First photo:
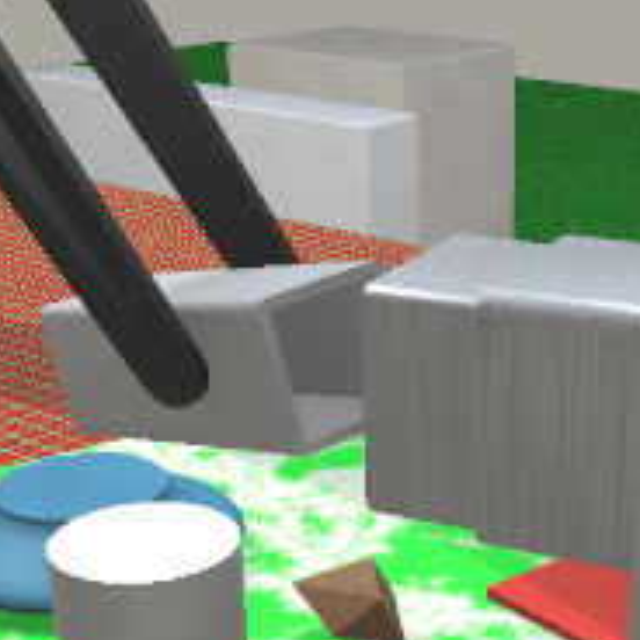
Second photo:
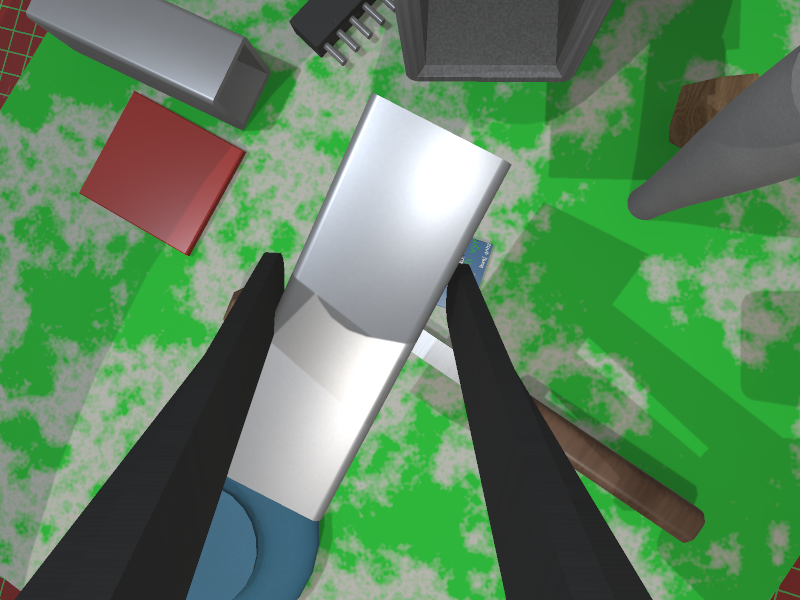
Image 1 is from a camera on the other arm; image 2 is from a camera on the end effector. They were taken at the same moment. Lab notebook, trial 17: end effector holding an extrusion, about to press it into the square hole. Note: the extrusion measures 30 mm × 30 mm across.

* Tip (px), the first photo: (342, 357)
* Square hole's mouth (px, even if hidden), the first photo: (414, 369)
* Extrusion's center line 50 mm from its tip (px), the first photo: (205, 354)
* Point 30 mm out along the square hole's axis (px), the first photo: (264, 347)
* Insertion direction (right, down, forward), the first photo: [0.93, 0.17, -0.33]
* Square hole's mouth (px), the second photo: (495, 37)
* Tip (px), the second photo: (443, 135)
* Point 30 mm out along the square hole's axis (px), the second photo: (488, 181)
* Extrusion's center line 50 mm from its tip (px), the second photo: (347, 330)
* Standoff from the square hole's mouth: 19.3 mm
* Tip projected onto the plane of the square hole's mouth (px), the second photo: (448, 46)
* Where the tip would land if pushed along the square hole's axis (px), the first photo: (437, 371)

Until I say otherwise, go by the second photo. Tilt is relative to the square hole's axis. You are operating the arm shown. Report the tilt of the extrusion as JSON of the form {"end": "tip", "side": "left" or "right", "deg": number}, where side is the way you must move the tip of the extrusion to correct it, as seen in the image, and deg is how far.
{"end": "tip", "side": "left", "deg": 25}

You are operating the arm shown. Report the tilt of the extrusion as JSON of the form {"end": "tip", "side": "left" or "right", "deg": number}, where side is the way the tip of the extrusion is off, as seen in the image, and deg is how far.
{"end": "tip", "side": "right", "deg": 25}

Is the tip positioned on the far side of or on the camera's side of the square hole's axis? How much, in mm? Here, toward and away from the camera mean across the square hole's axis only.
Far side, 3.2 mm

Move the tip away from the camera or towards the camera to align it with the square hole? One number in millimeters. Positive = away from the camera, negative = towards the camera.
-3.2

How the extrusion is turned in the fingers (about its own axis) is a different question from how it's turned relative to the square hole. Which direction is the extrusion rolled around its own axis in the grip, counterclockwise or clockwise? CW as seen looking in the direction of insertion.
Counterclockwise

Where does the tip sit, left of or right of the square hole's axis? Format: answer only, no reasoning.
Left

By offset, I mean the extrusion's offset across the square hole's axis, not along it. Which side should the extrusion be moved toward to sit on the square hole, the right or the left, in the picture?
right

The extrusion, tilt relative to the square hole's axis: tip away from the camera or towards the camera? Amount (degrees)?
Towards, 15 deg

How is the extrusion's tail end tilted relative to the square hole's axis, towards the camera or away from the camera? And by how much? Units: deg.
Away, 15 deg

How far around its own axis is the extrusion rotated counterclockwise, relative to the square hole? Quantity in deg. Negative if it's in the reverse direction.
-2
